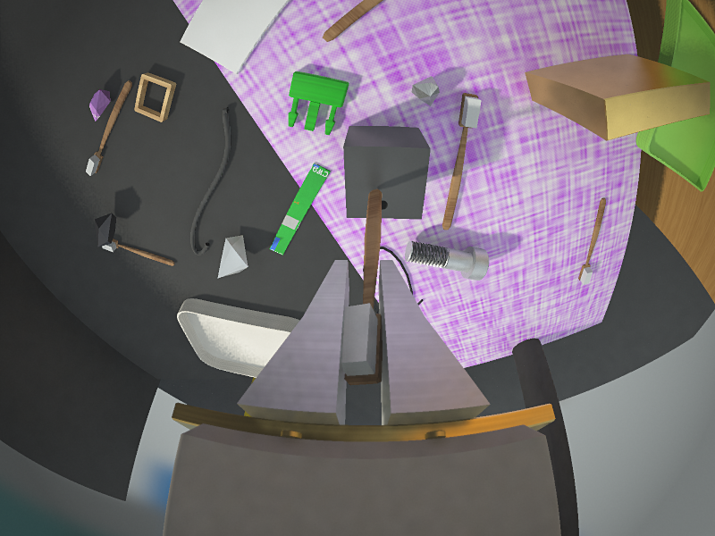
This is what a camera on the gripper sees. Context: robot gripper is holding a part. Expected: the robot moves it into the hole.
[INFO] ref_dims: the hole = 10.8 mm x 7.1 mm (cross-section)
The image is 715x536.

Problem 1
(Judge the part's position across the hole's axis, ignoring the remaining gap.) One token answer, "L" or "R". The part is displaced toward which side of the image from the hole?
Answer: L
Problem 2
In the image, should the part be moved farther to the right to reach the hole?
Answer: Yes
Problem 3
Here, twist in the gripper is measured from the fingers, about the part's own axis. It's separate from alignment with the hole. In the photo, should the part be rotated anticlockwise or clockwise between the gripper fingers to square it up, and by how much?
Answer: It should be rotated 18° clockwise between the fingers.
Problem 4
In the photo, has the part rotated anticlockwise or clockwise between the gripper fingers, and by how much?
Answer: It has rotated 18° anticlockwise between the fingers.
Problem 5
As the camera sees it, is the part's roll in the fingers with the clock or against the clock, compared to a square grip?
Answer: against the clock
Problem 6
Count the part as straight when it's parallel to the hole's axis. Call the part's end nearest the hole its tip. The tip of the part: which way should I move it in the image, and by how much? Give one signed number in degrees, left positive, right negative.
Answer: 2°
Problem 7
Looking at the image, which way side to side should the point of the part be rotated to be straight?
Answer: Left
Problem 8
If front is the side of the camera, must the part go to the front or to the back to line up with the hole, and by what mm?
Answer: To the back, 12 mm.
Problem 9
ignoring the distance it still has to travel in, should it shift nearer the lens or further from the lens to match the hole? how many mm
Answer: further from the lens, 12 mm
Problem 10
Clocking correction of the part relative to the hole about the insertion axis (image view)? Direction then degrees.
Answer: CW 18 deg
